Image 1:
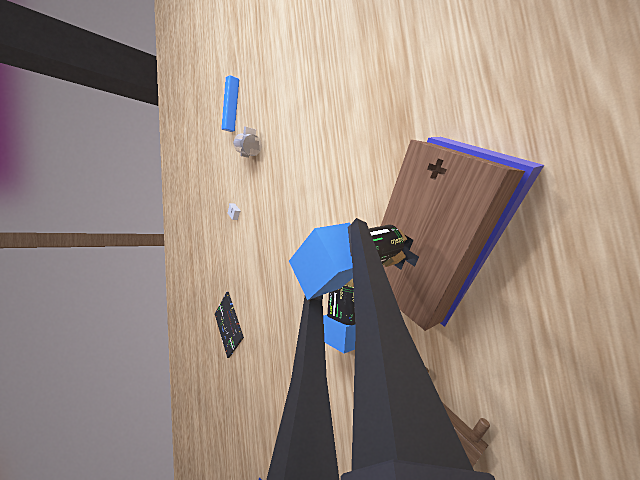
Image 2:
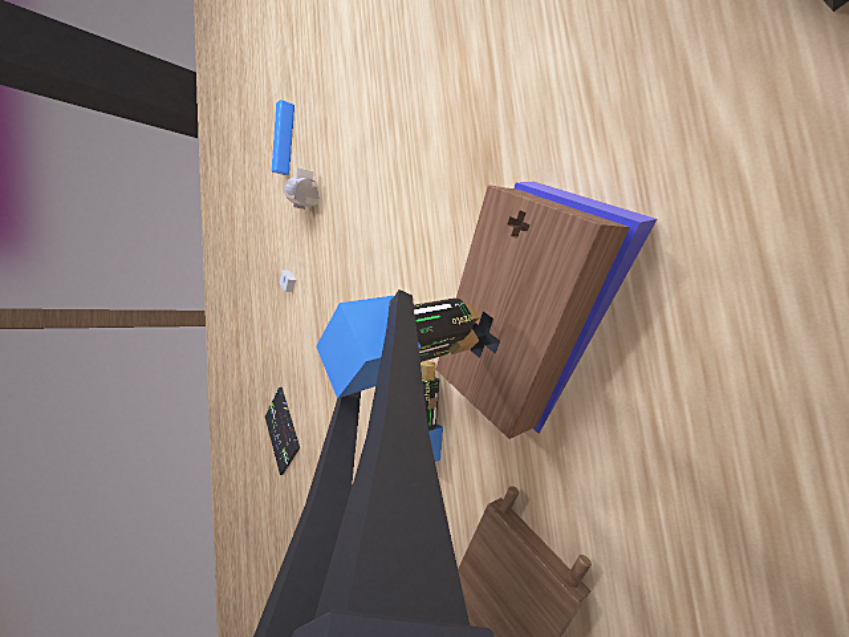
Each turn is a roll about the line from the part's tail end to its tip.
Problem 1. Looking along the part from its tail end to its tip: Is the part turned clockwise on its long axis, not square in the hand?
yes
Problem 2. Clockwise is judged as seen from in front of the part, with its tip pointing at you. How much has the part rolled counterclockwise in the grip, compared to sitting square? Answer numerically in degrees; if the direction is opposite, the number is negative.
6
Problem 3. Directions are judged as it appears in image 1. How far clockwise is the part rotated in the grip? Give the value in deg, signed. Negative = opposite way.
6
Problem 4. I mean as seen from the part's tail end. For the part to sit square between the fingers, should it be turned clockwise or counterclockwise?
counterclockwise
